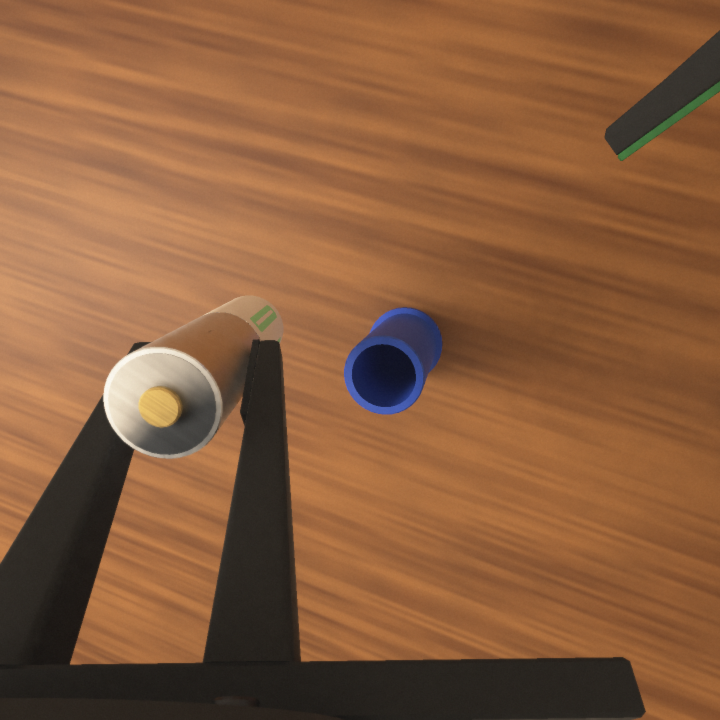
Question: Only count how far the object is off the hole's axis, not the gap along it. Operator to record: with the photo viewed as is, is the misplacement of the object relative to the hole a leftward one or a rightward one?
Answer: Leftward
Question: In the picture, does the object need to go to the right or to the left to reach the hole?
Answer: It needs to go to the right.
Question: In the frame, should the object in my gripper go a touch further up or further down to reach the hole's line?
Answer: down
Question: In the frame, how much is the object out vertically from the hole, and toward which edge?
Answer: 14.2 mm, toward the top edge
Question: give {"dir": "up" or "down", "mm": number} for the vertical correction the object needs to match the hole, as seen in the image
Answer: {"dir": "down", "mm": 14.2}
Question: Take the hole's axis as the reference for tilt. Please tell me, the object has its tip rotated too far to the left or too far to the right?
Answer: Too far to the left.
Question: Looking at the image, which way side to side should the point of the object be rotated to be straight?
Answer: Right
